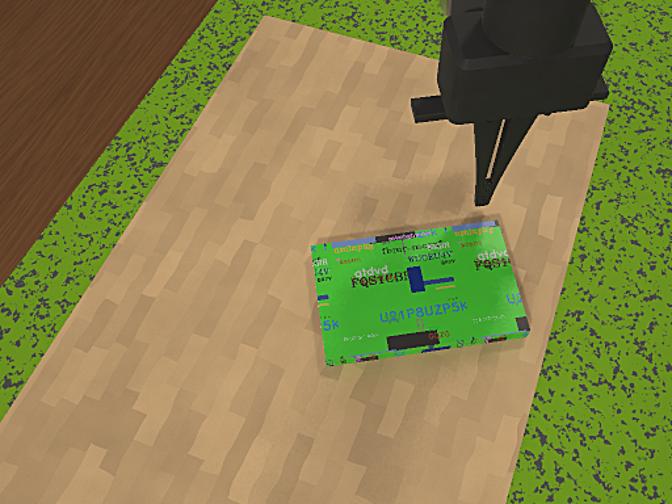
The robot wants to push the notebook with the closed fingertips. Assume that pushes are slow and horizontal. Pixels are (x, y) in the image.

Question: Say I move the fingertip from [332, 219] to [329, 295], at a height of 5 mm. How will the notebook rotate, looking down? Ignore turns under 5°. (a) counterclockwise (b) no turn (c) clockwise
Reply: a
